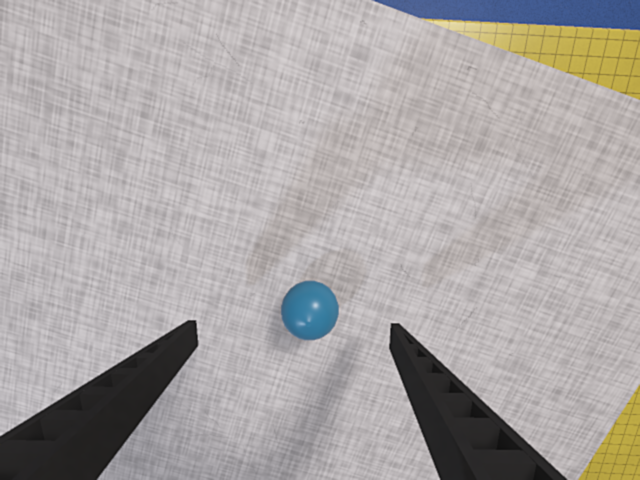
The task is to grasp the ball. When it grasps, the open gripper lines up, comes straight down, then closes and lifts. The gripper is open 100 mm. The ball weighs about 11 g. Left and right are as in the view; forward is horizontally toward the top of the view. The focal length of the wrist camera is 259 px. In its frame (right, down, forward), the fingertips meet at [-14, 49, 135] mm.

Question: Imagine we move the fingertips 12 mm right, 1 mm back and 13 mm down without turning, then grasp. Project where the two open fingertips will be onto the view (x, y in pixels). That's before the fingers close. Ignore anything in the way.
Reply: [228, 322] and [404, 325]

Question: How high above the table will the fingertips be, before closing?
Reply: 19 mm

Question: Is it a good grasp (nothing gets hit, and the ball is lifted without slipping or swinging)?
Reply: Yes.
